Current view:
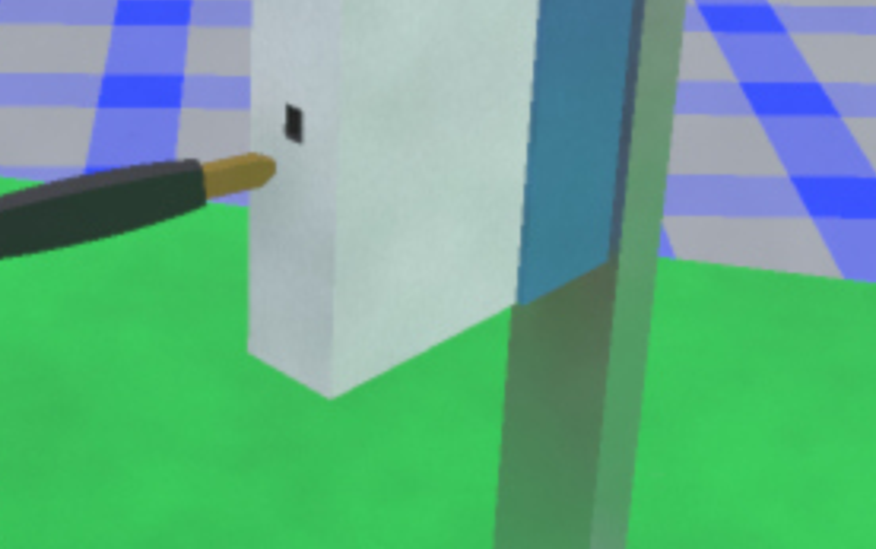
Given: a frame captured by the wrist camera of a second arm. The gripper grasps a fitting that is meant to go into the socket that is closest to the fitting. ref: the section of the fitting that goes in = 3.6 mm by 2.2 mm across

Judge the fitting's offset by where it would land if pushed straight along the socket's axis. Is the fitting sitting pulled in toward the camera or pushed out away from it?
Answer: Pushed out away from the camera, 2 mm.
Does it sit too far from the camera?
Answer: Yes.
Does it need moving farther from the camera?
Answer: No.
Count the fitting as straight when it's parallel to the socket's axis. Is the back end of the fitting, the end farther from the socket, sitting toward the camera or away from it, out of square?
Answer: Away from it
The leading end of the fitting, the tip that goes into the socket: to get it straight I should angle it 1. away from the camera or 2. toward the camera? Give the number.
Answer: 1
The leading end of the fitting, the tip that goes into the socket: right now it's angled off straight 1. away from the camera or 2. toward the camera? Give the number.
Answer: 2
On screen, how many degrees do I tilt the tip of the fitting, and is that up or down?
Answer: 9°, up
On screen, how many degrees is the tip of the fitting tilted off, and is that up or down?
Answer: 9°, down
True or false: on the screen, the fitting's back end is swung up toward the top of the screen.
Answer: True
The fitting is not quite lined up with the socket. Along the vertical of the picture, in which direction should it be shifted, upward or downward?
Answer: Upward
